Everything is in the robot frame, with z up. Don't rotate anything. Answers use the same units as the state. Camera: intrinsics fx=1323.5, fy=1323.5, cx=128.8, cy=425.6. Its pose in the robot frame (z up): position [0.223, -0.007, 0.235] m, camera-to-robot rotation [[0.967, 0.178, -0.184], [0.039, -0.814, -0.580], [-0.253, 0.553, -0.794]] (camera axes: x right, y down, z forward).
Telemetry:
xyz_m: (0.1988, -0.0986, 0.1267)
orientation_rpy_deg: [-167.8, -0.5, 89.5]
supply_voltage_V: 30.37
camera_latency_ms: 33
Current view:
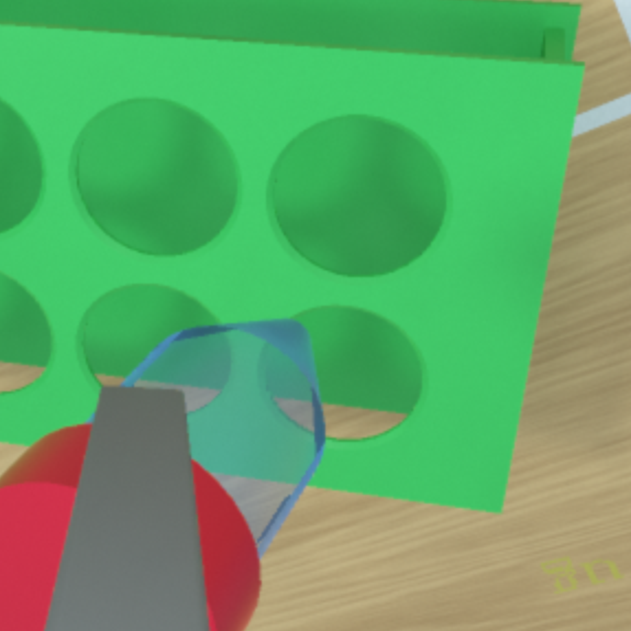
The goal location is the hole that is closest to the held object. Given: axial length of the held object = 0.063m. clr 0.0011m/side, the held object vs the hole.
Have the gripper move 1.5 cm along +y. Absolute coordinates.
(0.1988, -0.0836, 0.1267)

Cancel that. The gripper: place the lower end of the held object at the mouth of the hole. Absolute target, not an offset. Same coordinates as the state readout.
(0.2032, -0.0959, 0.0874)
